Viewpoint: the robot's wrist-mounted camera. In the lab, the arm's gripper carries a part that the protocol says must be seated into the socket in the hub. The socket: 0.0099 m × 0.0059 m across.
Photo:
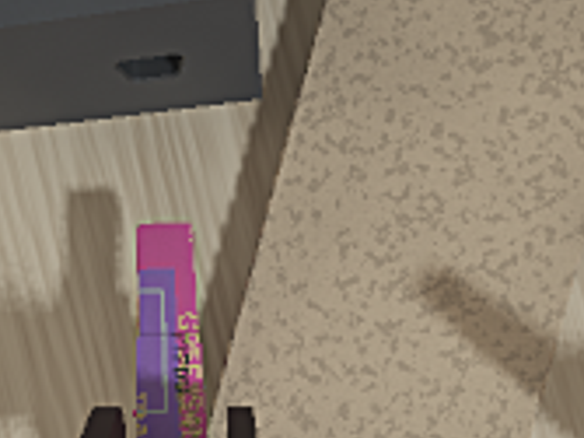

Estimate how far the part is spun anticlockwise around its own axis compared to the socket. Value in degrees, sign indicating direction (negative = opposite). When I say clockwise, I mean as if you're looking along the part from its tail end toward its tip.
-7
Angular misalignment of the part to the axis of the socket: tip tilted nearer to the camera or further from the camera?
Further
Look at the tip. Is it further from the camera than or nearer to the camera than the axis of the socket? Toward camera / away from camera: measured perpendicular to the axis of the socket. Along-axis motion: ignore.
Further
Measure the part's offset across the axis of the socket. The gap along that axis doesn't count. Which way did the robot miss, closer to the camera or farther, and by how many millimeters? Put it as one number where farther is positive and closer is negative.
+3.7 mm
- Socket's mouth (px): (151, 69)
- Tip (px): (165, 229)
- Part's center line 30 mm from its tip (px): (172, 417)
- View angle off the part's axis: 64 degrees
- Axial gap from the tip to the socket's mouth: 23.3 mm
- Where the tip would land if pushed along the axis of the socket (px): (155, 82)
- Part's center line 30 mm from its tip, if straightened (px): (177, 420)
